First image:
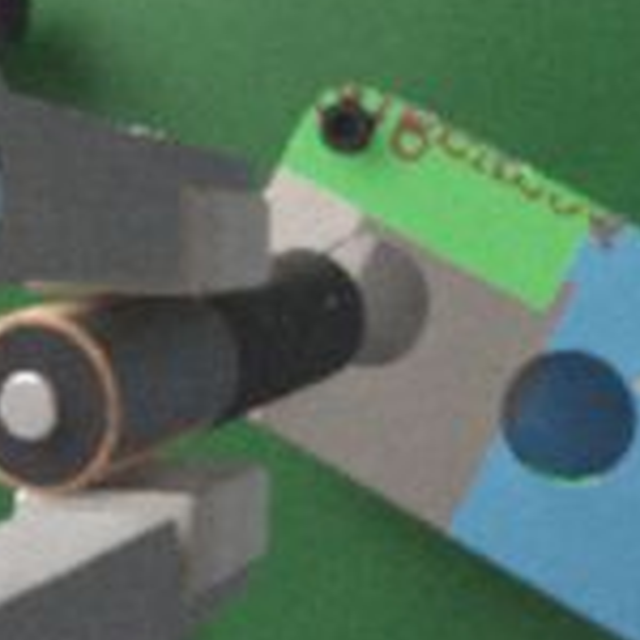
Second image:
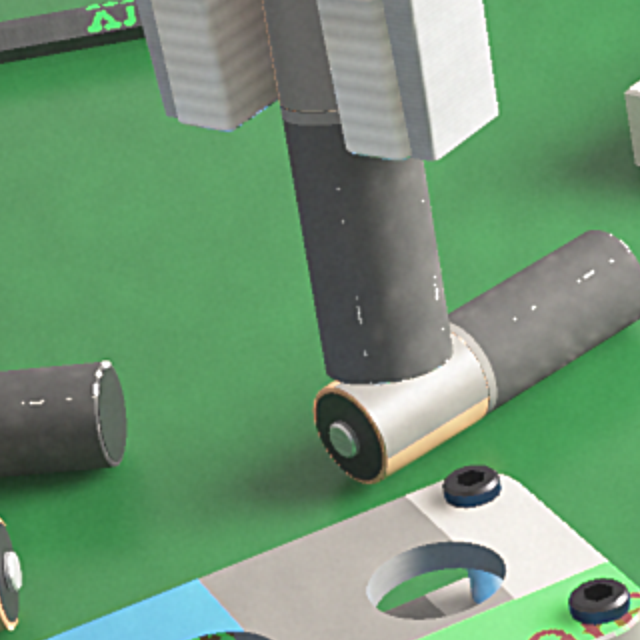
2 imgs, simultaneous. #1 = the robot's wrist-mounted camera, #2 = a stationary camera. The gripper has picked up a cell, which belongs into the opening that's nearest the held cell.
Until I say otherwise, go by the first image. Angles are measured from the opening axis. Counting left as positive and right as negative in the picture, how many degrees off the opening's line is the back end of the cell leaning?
9°

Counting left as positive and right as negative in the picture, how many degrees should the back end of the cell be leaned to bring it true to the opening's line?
-9°

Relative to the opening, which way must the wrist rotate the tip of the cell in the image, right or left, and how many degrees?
Left, 9 degrees

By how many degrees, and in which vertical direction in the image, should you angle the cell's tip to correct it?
5° down

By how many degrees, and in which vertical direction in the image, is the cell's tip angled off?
5° up

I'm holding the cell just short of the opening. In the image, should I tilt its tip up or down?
Down
